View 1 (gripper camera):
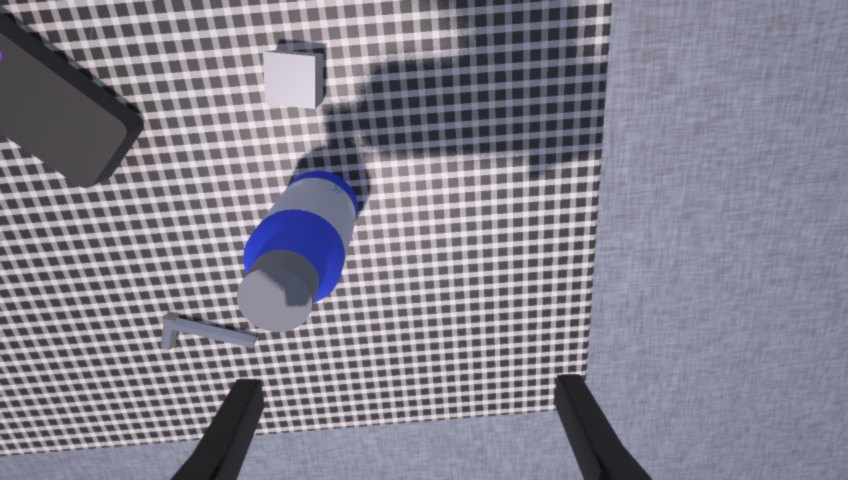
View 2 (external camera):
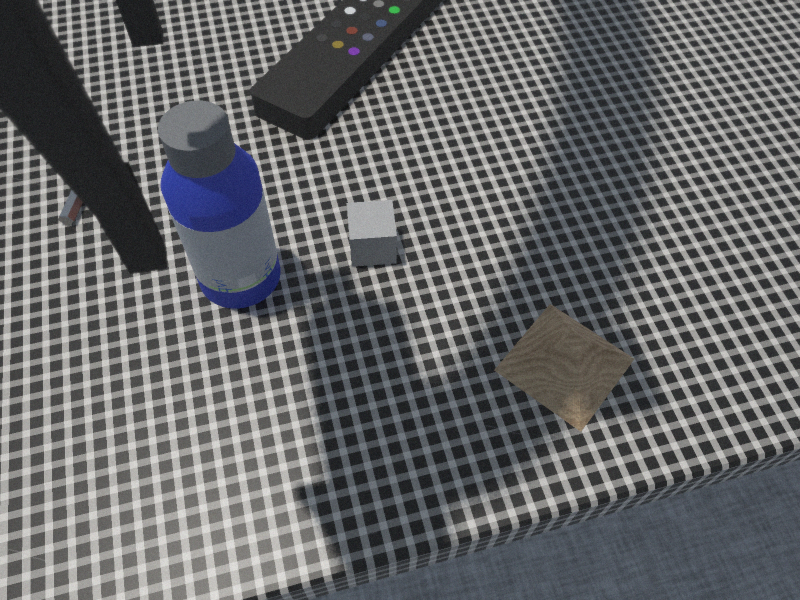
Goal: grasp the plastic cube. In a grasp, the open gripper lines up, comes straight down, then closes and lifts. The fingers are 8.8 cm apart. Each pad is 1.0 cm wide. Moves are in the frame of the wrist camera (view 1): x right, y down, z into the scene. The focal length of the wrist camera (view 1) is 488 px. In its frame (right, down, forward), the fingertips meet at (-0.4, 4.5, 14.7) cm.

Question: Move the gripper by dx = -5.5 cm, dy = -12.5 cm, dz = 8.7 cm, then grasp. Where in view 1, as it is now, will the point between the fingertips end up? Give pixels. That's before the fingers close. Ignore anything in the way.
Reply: (300, 74)

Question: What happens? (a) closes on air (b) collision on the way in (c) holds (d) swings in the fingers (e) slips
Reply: c

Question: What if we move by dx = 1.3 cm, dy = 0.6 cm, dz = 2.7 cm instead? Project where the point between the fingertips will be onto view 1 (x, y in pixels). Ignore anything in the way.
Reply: (448, 384)

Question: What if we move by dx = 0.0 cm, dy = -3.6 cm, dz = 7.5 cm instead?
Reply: (414, 259)

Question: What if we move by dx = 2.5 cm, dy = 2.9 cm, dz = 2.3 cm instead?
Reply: (482, 452)

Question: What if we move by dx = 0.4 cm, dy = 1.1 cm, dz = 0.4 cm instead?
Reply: (425, 421)

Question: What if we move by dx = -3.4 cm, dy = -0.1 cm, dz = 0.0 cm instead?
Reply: (296, 388)

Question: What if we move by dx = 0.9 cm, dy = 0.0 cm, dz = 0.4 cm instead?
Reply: (440, 386)

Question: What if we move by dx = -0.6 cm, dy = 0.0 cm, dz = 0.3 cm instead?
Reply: (390, 387)
